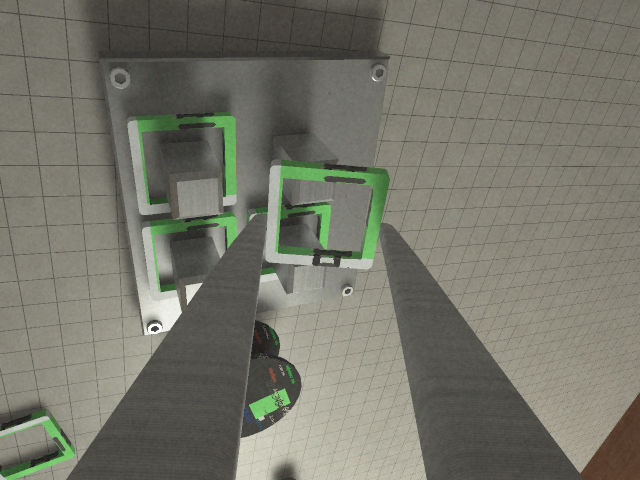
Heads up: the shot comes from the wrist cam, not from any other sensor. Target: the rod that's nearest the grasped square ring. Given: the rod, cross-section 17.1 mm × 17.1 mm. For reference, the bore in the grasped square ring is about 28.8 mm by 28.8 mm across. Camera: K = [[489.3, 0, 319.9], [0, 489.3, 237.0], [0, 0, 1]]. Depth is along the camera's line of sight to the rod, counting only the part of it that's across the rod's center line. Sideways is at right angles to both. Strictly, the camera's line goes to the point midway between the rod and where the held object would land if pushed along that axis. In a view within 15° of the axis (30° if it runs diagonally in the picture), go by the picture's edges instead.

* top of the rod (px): (317, 185)
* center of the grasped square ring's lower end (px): (324, 213)
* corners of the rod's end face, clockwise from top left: (301, 170), (335, 166), (331, 198), (299, 202)
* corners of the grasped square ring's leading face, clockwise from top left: (271, 158), (388, 168), (369, 261), (266, 254)
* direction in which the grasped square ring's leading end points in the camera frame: [-0.02, -0.56, 0.83]
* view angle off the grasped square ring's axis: 32°
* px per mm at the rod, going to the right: 2.8
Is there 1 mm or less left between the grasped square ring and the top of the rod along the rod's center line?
no
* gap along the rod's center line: 17.7 mm
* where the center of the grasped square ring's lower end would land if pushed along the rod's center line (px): (305, 189)
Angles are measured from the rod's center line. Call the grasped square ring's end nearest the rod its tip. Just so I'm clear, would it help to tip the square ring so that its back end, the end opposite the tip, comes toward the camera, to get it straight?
No
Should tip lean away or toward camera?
toward
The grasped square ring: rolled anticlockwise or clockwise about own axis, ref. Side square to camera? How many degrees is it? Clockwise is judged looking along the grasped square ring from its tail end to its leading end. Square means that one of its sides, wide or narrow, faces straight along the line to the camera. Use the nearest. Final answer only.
9° clockwise
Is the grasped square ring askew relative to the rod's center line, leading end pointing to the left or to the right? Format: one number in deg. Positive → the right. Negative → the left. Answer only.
17
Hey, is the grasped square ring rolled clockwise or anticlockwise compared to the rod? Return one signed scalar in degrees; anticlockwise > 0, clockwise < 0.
-1
